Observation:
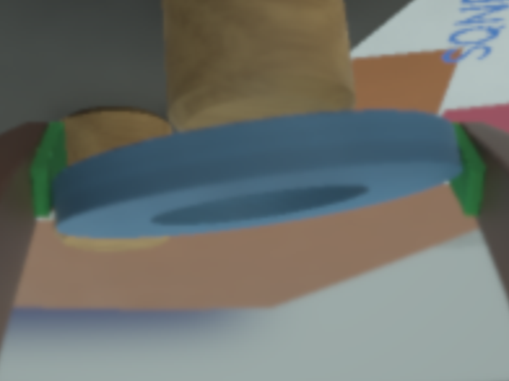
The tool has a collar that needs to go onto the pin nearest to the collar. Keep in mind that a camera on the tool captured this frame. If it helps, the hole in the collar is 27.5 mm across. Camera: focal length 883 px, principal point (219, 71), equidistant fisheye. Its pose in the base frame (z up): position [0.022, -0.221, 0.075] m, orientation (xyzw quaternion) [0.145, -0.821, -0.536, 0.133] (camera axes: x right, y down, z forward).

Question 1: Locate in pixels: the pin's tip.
(263, 125)
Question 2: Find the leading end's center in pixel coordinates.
(253, 161)
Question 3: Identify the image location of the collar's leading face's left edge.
(57, 188)
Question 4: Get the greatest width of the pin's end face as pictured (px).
159
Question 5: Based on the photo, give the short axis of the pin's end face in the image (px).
53
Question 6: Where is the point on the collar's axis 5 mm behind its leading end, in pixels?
(259, 201)
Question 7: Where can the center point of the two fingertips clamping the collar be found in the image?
(255, 144)
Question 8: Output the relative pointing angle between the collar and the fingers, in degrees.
55
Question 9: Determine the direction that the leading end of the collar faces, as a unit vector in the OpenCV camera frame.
[-0.13, -0.95, 0.27]
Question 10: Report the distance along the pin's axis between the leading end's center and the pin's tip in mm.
6.0 mm
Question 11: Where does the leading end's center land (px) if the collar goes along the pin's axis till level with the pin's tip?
(249, 117)
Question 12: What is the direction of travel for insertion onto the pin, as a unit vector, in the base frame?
[0.00, 0.00, -1.00]
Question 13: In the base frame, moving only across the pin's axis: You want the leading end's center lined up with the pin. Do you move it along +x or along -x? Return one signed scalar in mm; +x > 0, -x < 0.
-3.1
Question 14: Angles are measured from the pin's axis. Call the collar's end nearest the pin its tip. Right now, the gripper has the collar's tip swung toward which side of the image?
Left
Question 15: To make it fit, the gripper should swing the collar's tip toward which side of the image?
Right
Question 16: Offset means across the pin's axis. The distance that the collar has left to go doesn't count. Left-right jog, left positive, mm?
-1.7 mm
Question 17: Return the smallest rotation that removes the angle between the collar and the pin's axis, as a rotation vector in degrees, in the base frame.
[5, 7, 0]
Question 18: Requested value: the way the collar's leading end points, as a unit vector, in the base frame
[0.11, -0.09, -0.99]
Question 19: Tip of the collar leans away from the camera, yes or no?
No
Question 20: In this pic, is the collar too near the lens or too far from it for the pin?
Too near
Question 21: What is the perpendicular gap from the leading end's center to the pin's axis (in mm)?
4.0
